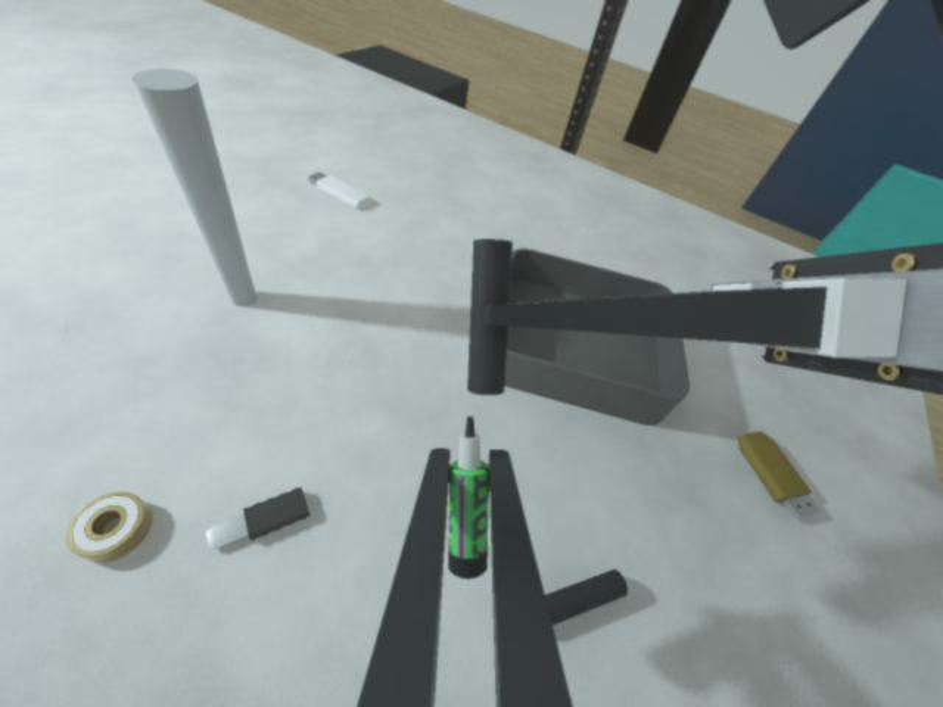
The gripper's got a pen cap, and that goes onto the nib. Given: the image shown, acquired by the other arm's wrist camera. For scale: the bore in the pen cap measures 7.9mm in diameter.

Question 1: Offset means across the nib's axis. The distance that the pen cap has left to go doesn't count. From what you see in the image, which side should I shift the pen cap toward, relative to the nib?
The left
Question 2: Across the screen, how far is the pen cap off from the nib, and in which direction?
4.2 mm to the right
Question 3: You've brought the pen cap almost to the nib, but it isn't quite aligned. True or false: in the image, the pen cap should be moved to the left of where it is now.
True
